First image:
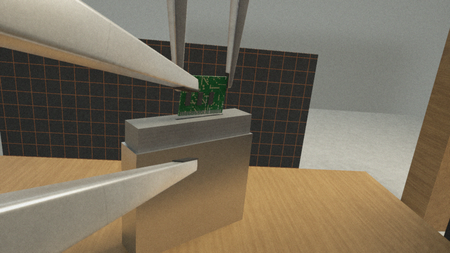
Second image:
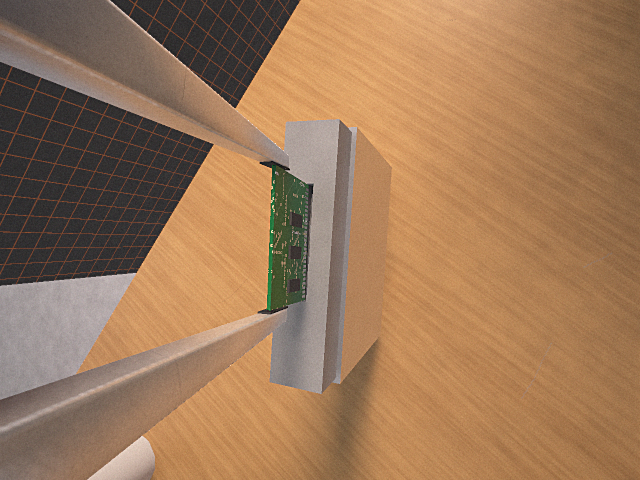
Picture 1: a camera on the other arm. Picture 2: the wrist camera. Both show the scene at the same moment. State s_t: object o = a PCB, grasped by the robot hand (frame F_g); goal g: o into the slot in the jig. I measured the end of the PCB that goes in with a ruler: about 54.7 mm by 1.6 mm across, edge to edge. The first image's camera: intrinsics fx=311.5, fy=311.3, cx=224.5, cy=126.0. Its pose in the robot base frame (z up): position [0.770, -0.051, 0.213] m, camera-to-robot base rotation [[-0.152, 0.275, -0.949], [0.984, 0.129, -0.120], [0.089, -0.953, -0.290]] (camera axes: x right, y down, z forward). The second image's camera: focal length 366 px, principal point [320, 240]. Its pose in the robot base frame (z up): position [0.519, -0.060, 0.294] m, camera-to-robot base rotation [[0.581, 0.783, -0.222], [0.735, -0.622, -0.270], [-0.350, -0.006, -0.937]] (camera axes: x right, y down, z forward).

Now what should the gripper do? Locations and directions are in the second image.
Swing the PCB's back end 3° down in the image and 3° away from the camera, pivoting on its leading end. Twist it 3° clockwise, as seen from its back end. Then slide it straight in.
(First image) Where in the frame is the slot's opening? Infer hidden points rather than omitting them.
[200, 116]
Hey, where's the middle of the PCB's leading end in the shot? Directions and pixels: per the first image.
[201, 114]
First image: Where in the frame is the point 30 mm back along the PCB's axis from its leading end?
[205, 84]
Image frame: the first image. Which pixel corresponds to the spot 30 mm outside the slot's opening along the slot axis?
[202, 86]
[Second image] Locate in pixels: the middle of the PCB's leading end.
[305, 242]
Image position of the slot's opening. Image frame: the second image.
[306, 242]
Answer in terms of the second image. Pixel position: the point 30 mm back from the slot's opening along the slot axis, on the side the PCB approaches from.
[277, 242]
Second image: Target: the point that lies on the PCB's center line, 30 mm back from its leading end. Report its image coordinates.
[280, 238]
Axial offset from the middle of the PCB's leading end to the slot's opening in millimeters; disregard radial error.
2.6 mm
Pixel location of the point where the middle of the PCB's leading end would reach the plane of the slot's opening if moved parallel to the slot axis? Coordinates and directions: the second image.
[307, 242]
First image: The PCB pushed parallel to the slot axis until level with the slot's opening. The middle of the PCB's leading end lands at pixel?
[200, 116]
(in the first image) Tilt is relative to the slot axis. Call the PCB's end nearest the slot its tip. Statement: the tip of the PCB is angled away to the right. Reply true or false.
false
